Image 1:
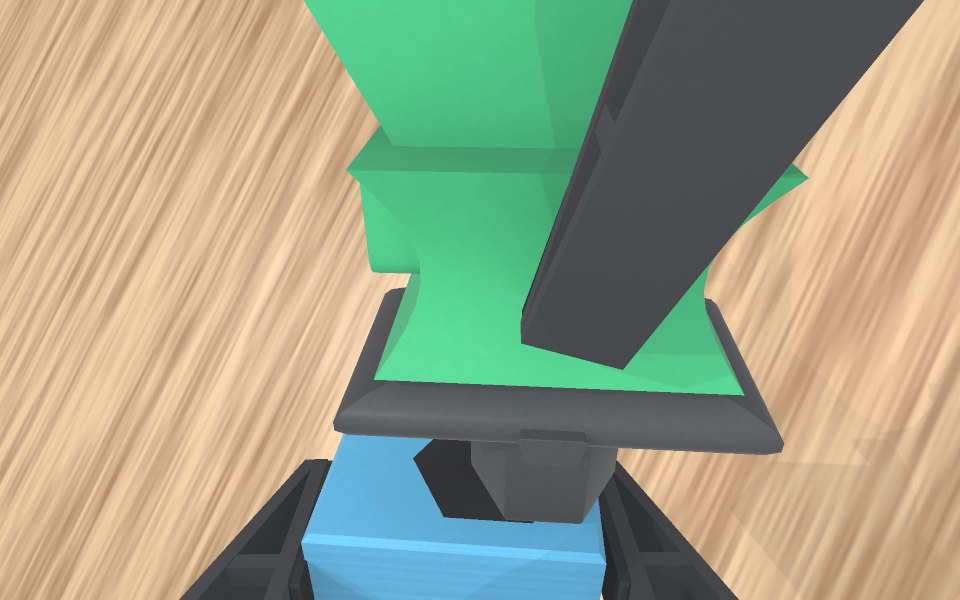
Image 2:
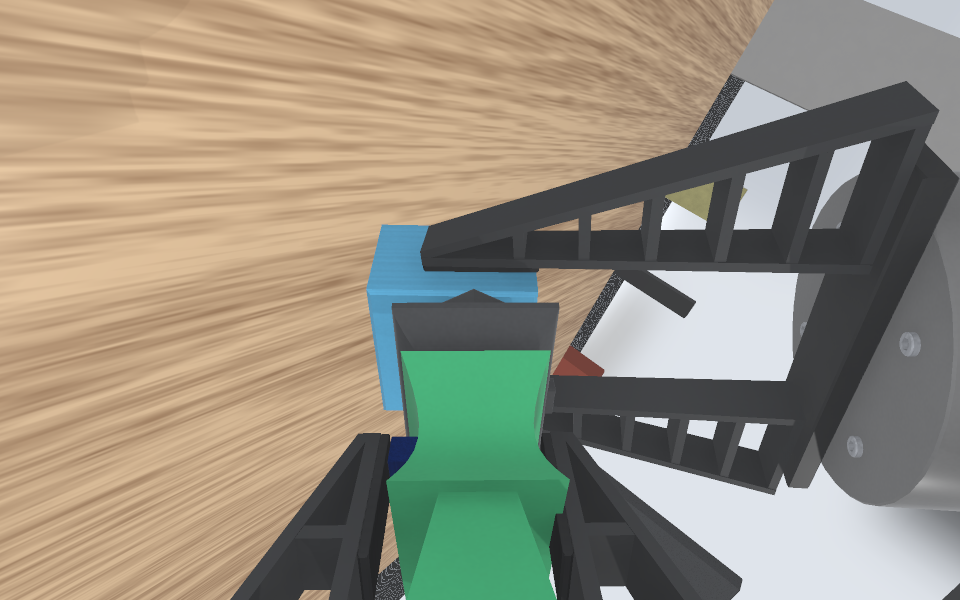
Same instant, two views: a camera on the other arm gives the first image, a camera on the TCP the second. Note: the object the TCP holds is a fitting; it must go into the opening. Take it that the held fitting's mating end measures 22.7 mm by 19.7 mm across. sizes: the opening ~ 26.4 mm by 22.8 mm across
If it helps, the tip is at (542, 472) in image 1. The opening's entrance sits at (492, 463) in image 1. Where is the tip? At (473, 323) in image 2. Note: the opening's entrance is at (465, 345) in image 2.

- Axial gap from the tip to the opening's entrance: 0.5 mm
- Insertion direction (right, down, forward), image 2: [0.01, -0.65, 0.76]
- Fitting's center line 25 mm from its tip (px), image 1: (550, 346)

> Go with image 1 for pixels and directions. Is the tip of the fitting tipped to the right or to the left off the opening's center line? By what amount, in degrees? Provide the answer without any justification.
Right, 1°
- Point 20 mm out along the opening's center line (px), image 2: (462, 410)
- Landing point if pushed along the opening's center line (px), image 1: (541, 474)
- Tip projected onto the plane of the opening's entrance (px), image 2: (473, 321)

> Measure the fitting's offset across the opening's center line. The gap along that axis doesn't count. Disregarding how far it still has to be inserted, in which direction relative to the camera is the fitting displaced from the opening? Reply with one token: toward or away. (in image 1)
toward

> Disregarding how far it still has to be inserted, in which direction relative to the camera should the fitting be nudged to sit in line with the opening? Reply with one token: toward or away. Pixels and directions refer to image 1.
away
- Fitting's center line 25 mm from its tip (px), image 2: (474, 407)

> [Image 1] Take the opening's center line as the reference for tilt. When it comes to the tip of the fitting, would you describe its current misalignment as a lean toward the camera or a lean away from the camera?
Away

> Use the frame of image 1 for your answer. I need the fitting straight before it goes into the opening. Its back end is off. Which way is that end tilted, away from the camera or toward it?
Toward the camera.

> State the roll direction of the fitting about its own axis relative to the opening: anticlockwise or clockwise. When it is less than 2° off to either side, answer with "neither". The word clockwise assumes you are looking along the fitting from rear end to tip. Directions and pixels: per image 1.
neither

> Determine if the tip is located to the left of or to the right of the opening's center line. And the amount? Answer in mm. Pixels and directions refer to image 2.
Right, 1.7 mm

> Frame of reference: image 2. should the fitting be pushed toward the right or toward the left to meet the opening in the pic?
toward the left
